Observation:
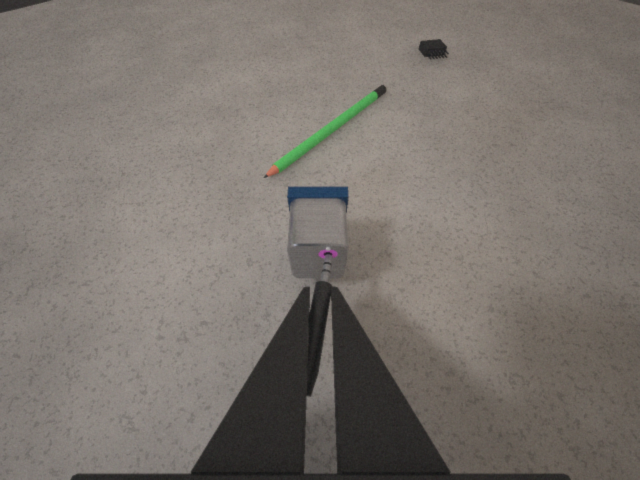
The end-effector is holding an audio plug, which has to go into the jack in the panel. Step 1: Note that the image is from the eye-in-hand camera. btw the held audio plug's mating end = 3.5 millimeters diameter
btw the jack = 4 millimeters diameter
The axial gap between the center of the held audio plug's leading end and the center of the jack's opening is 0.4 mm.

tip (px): (329,255)
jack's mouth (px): (328,254)
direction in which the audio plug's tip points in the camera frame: [0.17, -0.81, 0.57]
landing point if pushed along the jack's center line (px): (329,254)
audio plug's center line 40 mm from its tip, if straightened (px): (330,354)

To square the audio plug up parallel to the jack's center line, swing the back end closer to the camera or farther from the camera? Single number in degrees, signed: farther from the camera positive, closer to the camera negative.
3

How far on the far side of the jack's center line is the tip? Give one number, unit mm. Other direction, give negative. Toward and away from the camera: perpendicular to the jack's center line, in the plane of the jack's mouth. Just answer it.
0.7

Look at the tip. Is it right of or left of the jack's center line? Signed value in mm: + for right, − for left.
0.4

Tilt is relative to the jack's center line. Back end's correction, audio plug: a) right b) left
a

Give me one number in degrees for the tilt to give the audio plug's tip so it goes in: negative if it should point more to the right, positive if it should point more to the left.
+10°
